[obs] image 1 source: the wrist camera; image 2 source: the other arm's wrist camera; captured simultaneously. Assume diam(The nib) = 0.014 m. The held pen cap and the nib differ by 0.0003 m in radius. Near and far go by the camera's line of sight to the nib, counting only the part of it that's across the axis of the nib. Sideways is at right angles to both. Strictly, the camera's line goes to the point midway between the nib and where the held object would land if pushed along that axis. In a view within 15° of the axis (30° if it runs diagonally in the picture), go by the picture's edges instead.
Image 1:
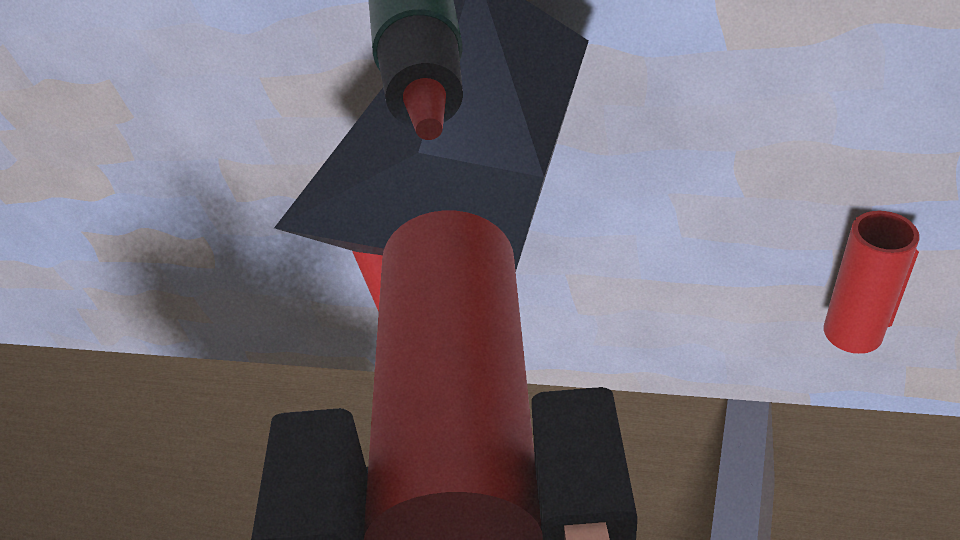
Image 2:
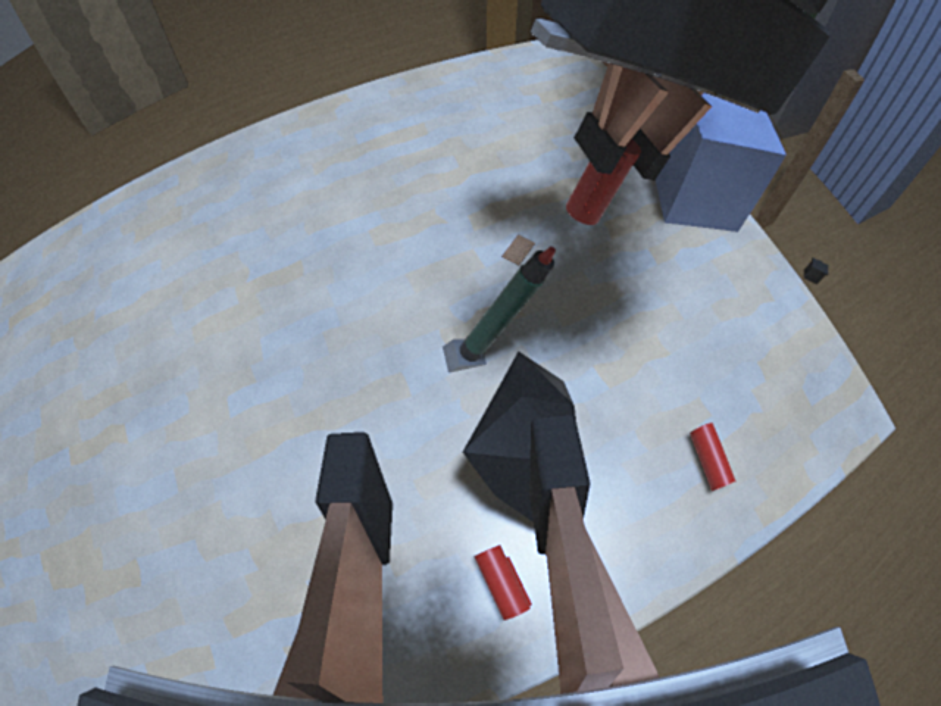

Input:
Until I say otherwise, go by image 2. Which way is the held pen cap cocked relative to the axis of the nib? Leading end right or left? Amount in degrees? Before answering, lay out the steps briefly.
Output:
Leading end at x=582, y=212
20 mm back along its center line: x=600, y=181
If it were straight, that would be at x=604, y=184
The difference has a component of 5.5 px left
At about 2.21 px/mm, that's 5.5 / 2.21 = 2.5 mm
Its rear end leans asin(2.5 / 20) = 7° that way, so its leading end points right
Answer: Right, 7 degrees

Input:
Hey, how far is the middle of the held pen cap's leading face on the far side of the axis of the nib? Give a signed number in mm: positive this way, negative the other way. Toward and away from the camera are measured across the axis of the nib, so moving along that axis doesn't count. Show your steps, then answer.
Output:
Image 2: leading end at x=582, y=212, nib at x=552, y=249
Image 1: leading end at x=448, y=261, nib at x=429, y=129
Let g be the gap along the axis, d the offset away from image 2's camera, and s the offset to the right in image 2
s ≈ 0.2 mm
In image 2 it looks 22.7 mm out along the axis: 0.79 g + 0.61 d = 22.7
In image 1 it looks 17.6 mm out along the axis: 0.6 g - 0.53 d + 0.6 s = 17.6
Solving: g = 28.9 mm, d = -0.2 mm
Answer: -0.2
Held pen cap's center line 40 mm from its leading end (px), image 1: x=453, y=519
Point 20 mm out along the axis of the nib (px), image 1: x=441, y=215
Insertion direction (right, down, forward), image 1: [-0.13, -0.71, 0.69]
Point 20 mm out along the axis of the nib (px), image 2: x=572, y=224
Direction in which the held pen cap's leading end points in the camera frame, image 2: [-0.28, 0.55, 0.79]
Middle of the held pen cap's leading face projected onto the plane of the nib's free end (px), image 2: x=552, y=249
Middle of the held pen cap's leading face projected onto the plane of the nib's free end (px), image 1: x=429, y=130
